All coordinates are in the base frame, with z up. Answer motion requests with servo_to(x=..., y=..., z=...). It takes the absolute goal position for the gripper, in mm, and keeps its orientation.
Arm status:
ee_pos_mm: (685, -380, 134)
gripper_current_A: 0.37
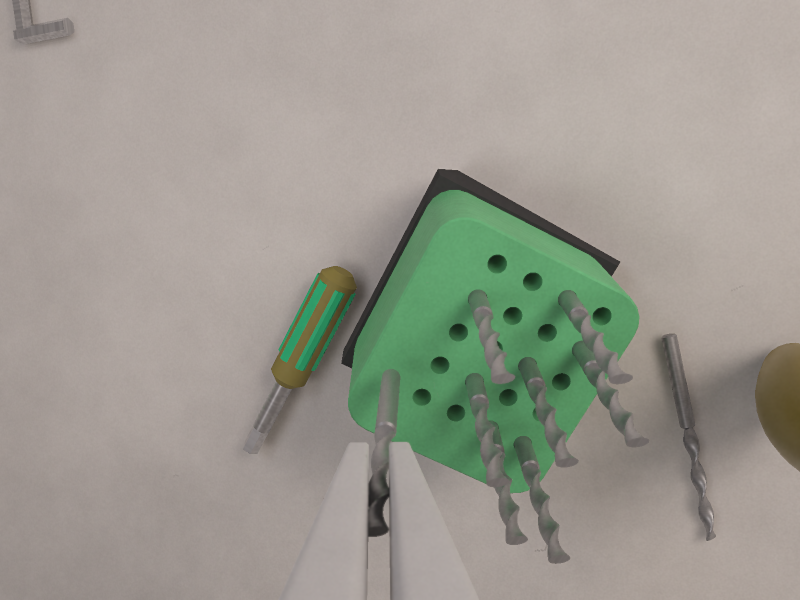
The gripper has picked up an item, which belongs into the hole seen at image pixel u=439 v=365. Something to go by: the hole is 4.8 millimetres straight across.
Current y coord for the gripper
-380 mm
